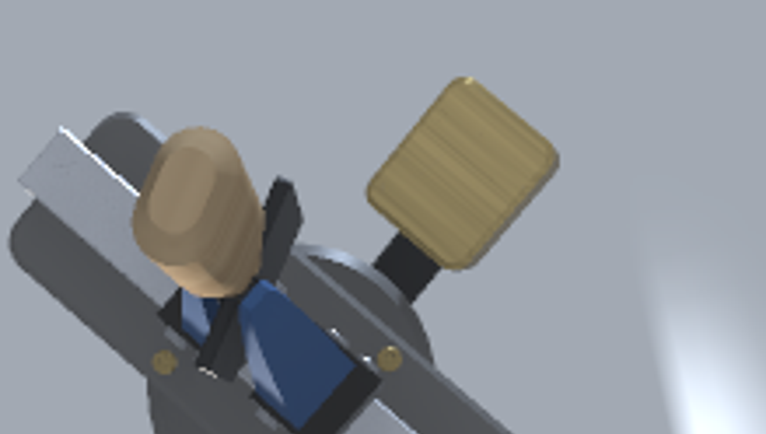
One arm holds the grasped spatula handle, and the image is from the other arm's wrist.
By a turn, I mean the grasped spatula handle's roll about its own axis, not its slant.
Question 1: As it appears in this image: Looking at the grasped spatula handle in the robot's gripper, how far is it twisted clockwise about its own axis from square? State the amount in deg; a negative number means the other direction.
-17
